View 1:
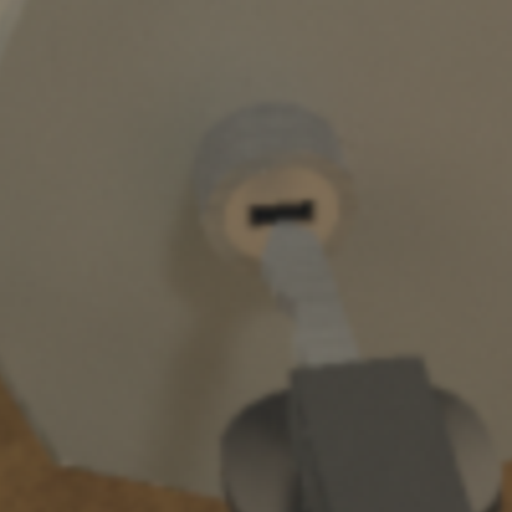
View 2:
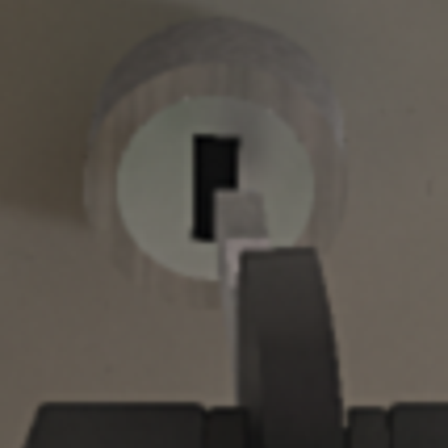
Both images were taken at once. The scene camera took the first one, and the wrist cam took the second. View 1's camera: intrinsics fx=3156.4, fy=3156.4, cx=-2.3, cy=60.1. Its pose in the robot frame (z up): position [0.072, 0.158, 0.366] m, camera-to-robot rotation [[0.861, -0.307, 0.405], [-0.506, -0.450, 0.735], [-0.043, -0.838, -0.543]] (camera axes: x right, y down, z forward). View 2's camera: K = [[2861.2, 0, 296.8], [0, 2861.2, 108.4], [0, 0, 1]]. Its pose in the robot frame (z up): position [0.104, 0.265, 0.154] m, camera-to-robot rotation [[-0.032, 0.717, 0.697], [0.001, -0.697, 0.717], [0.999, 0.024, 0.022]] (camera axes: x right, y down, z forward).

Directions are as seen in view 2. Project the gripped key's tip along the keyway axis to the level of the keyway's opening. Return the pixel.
(236, 174)

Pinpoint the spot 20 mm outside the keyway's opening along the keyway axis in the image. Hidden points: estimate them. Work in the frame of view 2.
(210, 307)

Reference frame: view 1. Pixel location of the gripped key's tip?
(280, 233)

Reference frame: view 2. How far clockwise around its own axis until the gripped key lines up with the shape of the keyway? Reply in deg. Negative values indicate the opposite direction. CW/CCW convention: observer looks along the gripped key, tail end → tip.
+1.7

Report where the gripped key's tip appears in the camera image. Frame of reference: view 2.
(235, 205)

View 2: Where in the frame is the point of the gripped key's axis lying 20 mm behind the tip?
(255, 329)

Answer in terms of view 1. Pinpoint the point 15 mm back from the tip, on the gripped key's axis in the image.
(304, 306)

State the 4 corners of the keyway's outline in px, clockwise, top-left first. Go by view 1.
(248, 205), (314, 199), (314, 221), (248, 227)

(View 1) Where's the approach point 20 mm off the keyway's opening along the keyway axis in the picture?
(313, 319)

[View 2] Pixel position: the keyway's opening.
(215, 188)

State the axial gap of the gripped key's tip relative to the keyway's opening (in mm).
6

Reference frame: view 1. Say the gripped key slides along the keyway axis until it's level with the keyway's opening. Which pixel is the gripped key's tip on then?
(272, 204)

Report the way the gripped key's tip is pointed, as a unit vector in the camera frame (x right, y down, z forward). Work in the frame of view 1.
[-0.10, -0.48, 0.87]

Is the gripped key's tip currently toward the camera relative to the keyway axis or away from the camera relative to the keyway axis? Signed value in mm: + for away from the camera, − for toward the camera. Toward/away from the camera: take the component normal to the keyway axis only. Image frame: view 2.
-1

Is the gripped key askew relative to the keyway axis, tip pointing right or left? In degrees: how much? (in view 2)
3.8° left

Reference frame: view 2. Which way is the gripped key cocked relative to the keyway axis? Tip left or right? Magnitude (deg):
3.8° left

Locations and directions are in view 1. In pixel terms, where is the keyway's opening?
(281, 213)
